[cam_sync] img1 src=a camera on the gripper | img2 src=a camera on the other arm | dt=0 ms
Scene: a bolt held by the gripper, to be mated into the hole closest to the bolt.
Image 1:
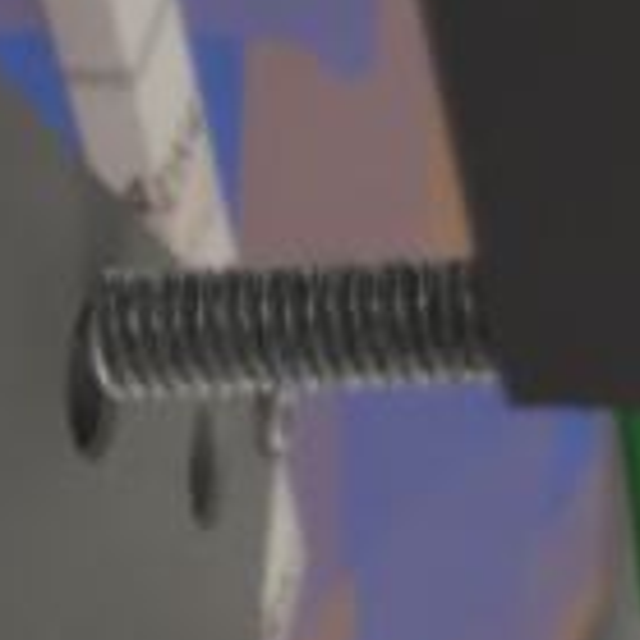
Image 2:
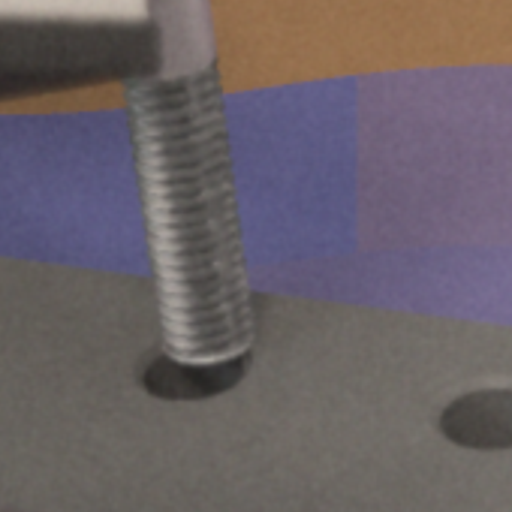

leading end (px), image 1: [109, 334]
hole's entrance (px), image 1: [95, 379]
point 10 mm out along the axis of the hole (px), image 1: [264, 385]
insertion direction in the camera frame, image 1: [-1.00, -0.03, 0.09]
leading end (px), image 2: [209, 342]
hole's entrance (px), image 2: [192, 365]
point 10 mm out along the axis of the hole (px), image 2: [177, 263]
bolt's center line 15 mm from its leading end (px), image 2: [185, 180]
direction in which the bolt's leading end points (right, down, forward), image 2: [0.14, 0.88, 0.45]
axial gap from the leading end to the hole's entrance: 0.0 cm
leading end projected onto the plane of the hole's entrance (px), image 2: [209, 346]
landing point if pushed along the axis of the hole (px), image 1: [102, 333]
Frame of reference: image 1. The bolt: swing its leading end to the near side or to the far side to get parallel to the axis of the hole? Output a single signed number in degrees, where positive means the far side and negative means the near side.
-1
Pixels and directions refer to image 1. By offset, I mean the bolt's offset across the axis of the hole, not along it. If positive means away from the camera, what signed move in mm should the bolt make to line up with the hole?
-1 mm
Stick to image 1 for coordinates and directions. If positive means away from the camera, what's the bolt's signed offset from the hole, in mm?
+1 mm
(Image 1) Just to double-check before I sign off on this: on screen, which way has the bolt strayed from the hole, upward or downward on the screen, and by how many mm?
Upward, 3 mm
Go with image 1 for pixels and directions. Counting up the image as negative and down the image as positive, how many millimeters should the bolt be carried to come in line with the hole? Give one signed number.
+3 mm
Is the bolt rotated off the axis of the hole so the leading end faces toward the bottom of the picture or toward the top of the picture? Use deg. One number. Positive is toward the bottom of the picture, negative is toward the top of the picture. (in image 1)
4
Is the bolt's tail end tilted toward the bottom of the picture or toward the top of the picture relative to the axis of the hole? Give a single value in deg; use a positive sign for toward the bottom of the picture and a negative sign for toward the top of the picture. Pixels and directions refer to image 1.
-4
